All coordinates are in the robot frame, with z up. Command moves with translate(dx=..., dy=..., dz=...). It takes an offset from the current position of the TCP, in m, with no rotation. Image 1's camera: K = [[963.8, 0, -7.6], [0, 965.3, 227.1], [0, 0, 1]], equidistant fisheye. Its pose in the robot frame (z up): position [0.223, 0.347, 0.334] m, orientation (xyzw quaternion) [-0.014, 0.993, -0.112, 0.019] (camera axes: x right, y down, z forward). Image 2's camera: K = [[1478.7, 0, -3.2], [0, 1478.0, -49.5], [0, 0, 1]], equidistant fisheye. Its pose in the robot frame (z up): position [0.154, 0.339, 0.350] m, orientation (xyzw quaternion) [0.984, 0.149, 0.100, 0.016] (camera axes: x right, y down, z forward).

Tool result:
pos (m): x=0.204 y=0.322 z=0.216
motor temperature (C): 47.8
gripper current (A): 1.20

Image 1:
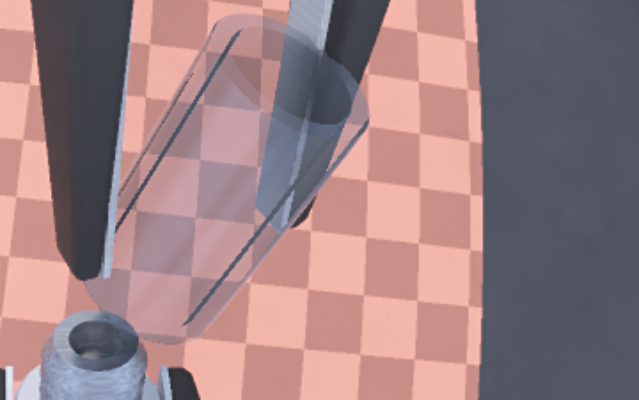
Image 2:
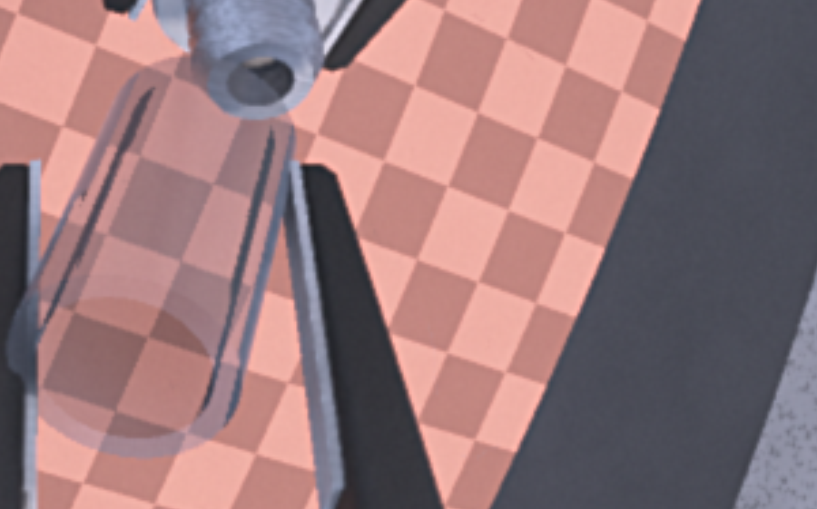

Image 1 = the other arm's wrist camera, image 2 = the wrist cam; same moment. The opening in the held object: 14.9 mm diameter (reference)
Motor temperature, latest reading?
47.8 C
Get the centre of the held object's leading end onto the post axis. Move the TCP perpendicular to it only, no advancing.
translate(dx=0.006, dy=0.002, dz=0.002)
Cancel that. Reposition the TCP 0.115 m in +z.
translate(dx=0.000, dy=0.000, dz=0.115)
